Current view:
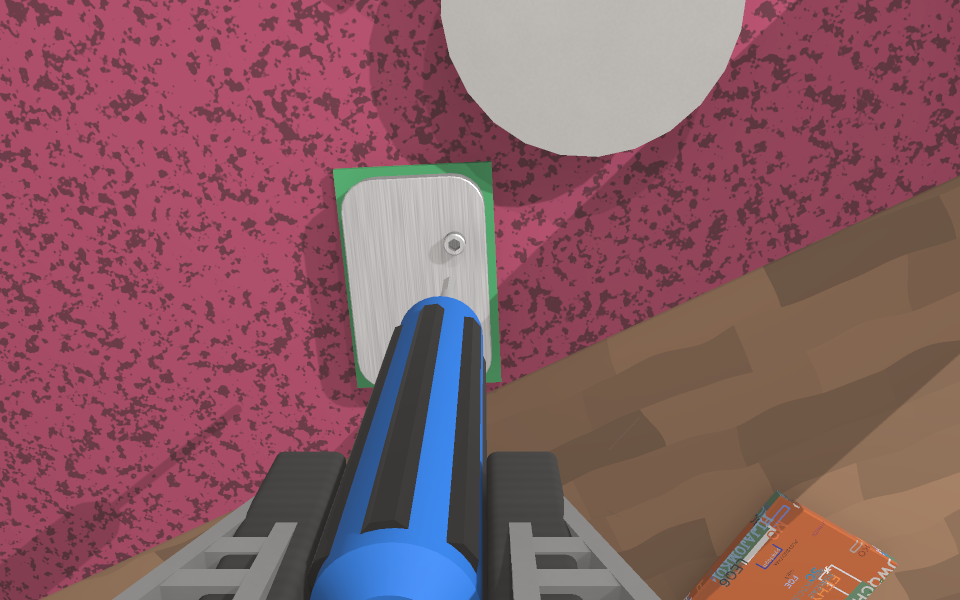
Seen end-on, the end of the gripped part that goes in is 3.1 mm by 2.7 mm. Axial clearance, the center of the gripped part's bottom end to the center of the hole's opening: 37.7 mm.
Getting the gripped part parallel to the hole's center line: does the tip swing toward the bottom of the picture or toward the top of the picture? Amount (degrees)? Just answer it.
down, 1°

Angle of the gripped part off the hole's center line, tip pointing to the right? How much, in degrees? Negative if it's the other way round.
0

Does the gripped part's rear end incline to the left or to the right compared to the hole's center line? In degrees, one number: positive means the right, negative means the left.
0

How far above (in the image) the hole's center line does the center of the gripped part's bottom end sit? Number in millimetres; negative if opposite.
-0.5

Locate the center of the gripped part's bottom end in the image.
[449, 282]

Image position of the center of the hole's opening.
[454, 245]

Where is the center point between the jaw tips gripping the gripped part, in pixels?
[417, 479]

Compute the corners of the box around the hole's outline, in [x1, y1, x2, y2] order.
[448, 239, 460, 251]

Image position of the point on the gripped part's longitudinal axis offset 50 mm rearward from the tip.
[435, 368]

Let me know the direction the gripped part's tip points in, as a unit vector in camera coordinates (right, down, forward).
[0.00, -0.32, 0.95]

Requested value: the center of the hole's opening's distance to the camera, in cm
20.0 cm

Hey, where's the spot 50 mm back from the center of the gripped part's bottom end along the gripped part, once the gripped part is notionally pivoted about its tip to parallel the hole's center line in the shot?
[433, 364]

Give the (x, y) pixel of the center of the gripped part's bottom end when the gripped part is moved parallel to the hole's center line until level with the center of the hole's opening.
[456, 246]
